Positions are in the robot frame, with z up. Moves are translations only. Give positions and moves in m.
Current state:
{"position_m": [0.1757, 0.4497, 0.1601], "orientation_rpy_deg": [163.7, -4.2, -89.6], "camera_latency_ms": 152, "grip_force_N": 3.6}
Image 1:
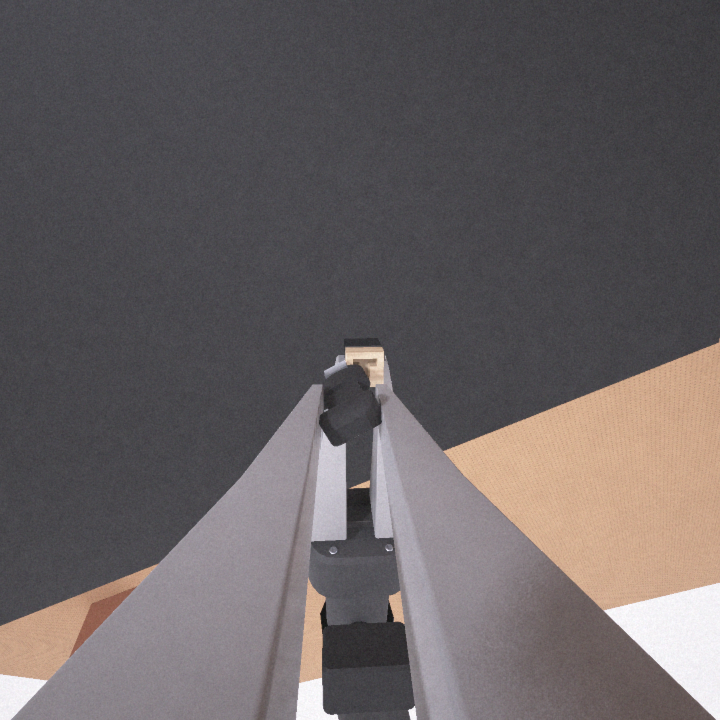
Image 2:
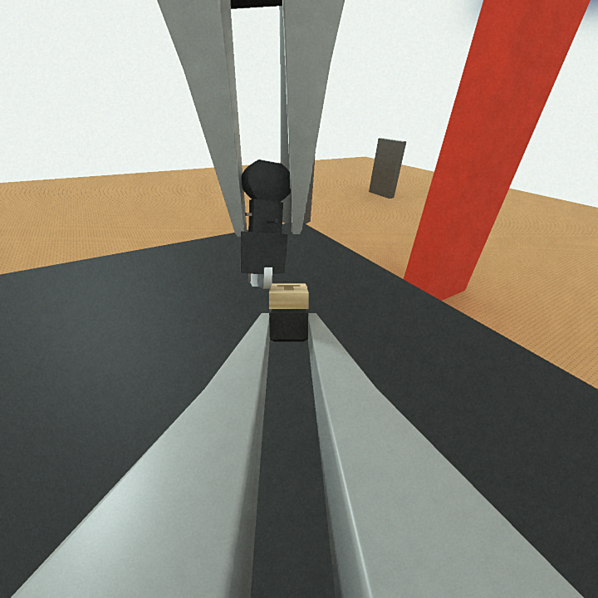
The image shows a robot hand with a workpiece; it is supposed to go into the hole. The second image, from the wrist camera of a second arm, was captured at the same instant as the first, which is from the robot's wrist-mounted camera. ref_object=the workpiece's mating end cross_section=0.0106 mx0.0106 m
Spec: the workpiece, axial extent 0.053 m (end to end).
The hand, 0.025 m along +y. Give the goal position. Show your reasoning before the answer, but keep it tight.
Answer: Now at [0.1757, 0.4497, 0.1601]
Move by [0.0000, 0.0250, 0.0000]
x: 0.1757 + 0.0000 = 0.1757
y: 0.4497 + 0.0250 = 0.4747
z: 0.1601 + 0.0000 = 0.1601
=> [0.1757, 0.4747, 0.1601]
